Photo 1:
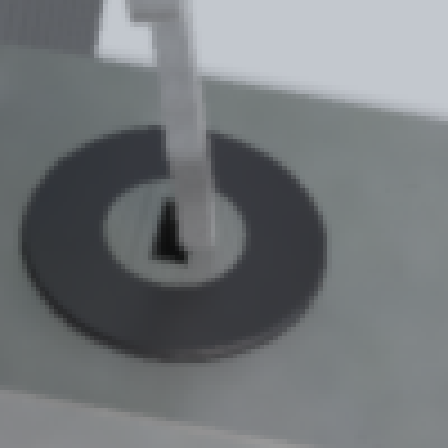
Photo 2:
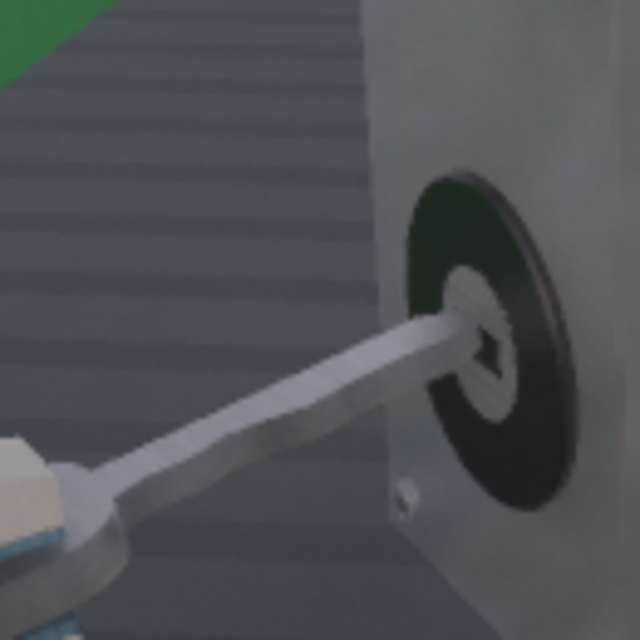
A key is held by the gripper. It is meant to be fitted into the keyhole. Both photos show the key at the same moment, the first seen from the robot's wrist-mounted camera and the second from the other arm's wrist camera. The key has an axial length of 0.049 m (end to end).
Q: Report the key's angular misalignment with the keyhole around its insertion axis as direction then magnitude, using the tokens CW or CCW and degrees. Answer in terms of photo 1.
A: CCW 8
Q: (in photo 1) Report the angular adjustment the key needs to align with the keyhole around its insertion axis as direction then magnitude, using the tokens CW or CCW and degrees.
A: CW 8
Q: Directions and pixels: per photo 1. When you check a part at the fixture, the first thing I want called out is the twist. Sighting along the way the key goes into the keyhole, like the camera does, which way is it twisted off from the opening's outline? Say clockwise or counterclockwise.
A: counterclockwise
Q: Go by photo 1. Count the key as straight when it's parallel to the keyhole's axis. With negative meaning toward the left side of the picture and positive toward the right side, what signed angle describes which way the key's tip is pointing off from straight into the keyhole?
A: +10°
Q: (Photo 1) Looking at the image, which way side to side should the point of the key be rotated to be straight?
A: Left
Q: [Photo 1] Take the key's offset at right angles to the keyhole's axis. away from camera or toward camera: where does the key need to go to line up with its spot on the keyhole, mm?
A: away from camera, 1.9 mm
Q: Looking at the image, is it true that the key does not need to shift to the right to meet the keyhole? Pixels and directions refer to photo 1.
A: Yes
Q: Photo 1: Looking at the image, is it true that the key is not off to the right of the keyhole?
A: No
